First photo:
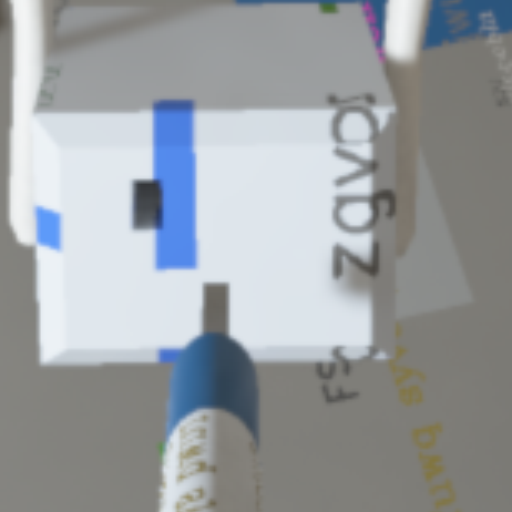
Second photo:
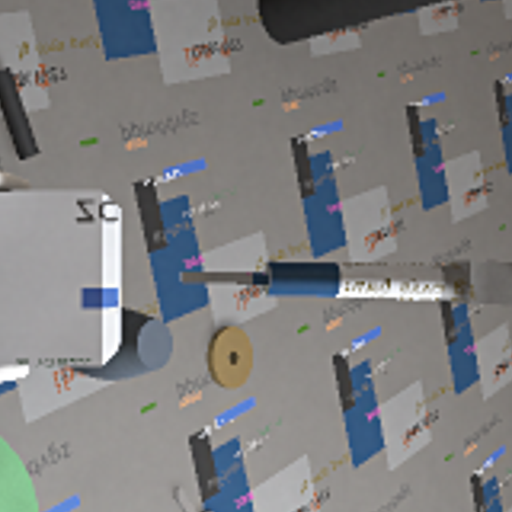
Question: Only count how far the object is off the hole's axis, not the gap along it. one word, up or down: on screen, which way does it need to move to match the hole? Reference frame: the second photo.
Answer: down

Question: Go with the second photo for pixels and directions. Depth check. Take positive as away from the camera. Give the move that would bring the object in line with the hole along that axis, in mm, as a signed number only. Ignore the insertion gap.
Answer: -3.6

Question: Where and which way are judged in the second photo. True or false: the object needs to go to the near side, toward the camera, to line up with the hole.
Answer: True
